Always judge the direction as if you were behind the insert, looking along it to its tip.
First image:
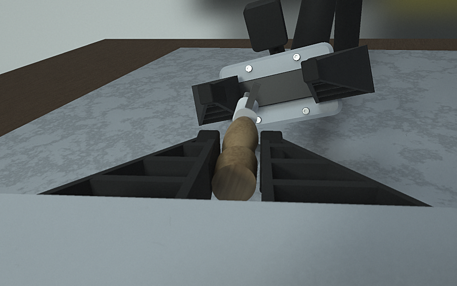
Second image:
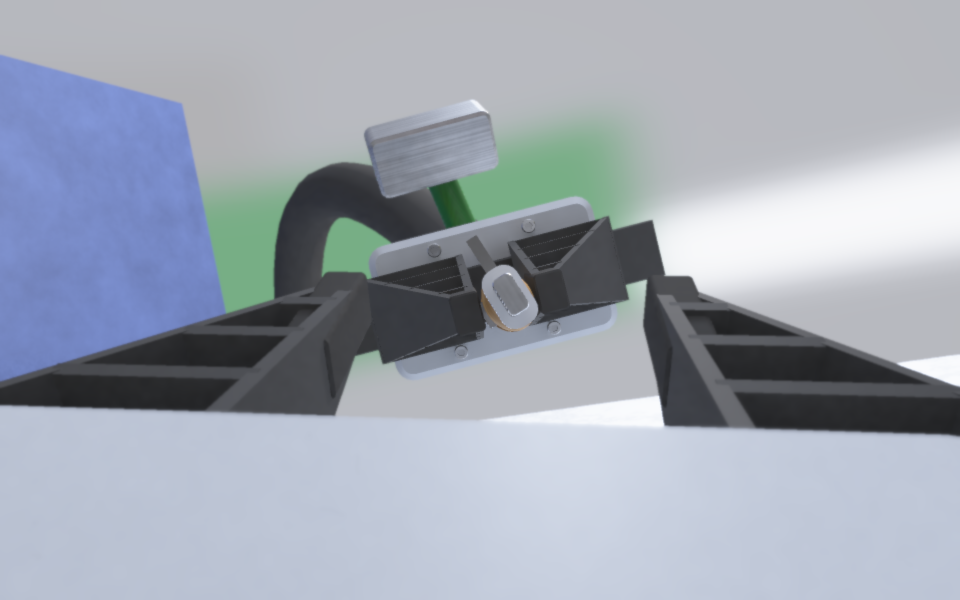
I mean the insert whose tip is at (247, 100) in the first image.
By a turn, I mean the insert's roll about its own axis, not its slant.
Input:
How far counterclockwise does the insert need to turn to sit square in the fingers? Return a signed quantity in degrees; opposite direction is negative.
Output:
+18

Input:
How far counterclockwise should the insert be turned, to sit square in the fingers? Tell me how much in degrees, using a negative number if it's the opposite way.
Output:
+18

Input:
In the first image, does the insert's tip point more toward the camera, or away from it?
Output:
Away
